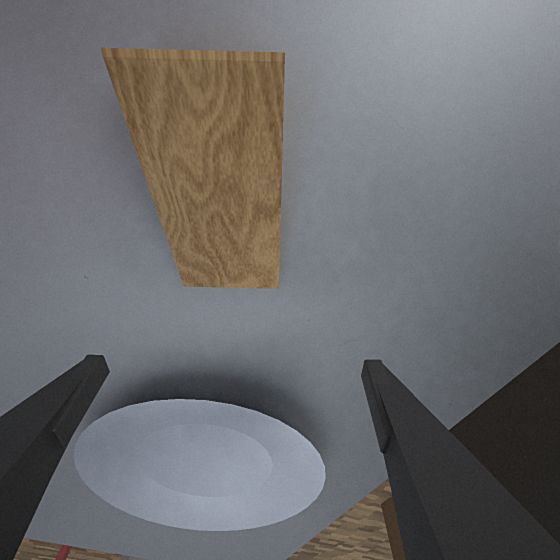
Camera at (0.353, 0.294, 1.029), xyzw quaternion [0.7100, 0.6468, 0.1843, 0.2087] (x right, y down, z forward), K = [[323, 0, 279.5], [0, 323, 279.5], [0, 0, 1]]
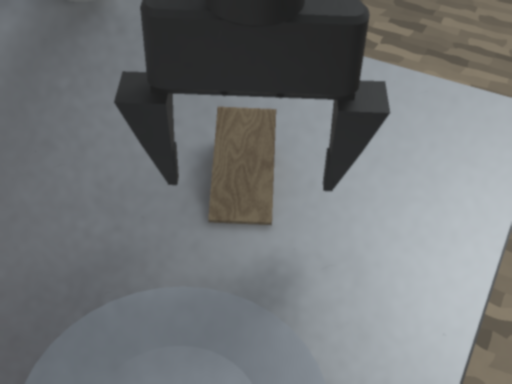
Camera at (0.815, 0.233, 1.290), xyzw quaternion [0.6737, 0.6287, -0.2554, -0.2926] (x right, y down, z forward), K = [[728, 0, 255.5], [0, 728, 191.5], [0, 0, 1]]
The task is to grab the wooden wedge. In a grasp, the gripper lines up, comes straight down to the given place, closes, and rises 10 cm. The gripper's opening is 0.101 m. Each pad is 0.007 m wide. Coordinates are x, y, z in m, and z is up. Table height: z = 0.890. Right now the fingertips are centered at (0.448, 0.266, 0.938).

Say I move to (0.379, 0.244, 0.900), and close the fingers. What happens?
It's held firmly, and lifts cleanly.
